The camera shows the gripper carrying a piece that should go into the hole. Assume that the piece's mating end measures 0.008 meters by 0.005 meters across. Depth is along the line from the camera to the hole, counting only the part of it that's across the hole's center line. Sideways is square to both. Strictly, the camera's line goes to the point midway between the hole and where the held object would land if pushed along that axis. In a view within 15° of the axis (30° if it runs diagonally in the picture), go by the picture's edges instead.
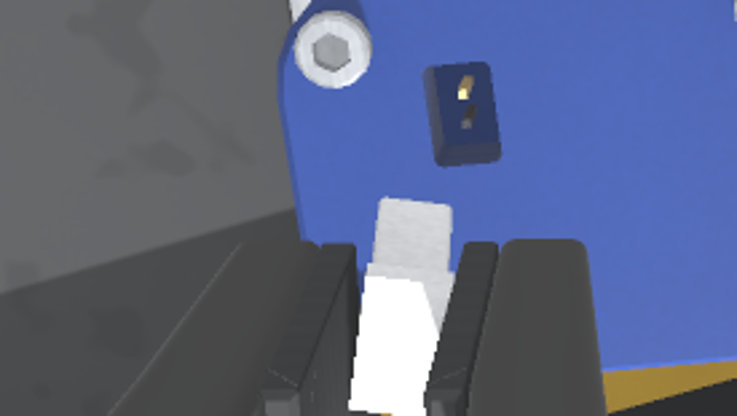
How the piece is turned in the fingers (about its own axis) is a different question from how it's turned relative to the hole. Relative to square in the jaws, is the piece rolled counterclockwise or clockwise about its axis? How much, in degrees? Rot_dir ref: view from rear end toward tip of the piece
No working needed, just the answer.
clockwise, 10 degrees
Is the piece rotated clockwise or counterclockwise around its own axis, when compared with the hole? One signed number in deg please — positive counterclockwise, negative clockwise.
-15
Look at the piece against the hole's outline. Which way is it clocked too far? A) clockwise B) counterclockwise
A
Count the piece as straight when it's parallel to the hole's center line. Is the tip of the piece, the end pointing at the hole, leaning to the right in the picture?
No
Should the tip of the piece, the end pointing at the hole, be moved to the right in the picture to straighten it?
Yes
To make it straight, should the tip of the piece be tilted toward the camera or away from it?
The tip should be tilted 2° away from the camera.
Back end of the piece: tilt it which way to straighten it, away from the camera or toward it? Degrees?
Toward the camera, 2°
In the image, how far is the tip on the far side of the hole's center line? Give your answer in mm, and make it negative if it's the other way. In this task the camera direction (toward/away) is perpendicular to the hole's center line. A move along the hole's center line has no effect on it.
2
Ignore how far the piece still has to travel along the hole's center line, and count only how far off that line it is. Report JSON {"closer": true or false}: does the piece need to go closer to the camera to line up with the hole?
{"closer": true}
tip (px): [409, 251]
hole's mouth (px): [462, 114]
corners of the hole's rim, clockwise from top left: [420, 67], [489, 60], [503, 161], [435, 168]
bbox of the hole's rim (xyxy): [420, 60, 503, 168]
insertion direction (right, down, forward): [0.02, -0.29, 0.96]
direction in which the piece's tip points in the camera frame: [-0.08, -0.37, 0.93]
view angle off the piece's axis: 25 degrees
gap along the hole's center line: 25 mm
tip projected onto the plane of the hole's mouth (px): [454, 142]
